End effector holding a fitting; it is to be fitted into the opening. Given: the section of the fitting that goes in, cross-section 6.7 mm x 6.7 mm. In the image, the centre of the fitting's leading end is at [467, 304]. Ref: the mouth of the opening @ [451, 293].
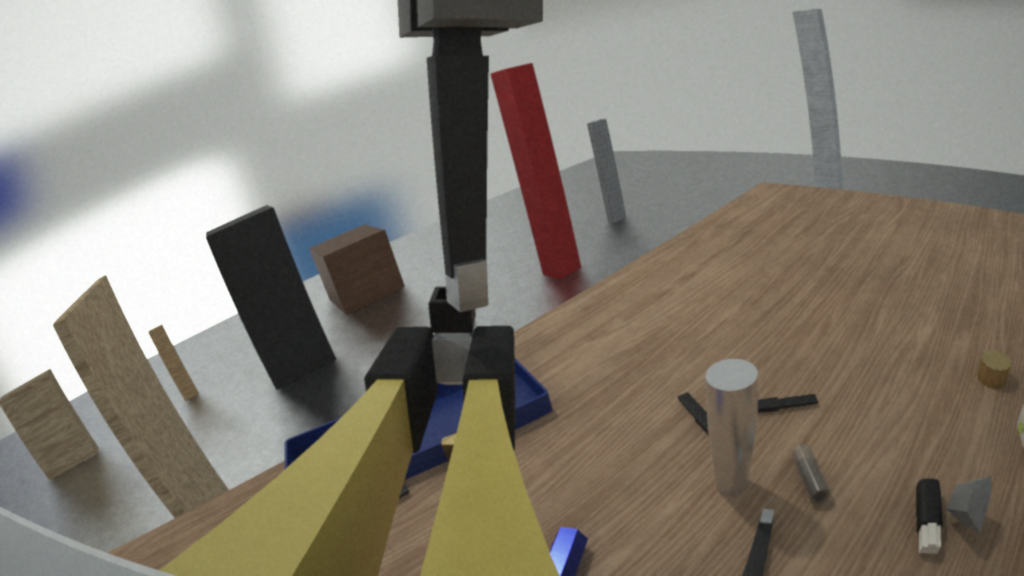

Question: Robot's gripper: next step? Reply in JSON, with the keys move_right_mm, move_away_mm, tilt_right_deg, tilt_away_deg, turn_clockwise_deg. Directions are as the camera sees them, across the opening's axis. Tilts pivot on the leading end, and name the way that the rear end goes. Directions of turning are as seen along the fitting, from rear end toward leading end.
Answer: {"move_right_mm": -3.4, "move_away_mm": 12.9, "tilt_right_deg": -1, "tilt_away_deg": -1, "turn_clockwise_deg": 31}

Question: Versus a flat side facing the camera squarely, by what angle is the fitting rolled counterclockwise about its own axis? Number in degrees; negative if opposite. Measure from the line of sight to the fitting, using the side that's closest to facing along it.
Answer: 24
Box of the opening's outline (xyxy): [435, 287, 467, 299]
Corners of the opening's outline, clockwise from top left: [439, 288], [467, 287], [464, 299], [435, 299]
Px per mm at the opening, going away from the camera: 1.6
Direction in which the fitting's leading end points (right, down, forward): [0.02, 0.94, 0.34]
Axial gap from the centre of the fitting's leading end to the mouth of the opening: 3 mm
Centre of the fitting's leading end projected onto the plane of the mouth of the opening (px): [468, 314]
